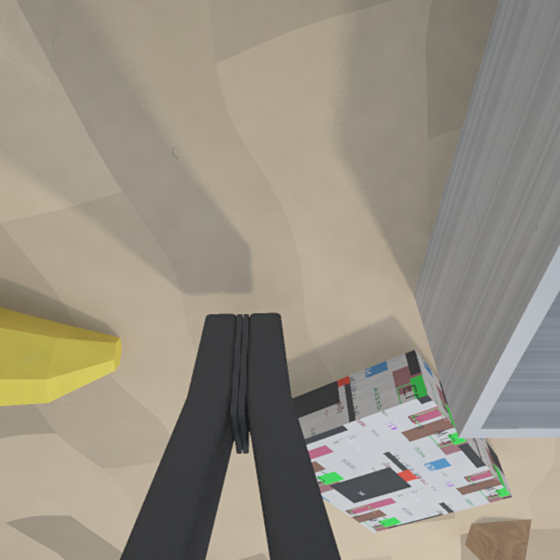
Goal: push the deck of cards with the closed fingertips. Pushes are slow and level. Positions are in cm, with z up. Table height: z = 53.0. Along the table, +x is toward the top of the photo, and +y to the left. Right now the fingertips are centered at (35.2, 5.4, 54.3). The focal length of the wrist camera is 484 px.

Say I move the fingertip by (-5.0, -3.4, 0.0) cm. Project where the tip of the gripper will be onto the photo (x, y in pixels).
(347, 426)

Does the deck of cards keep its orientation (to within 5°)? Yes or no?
Yes
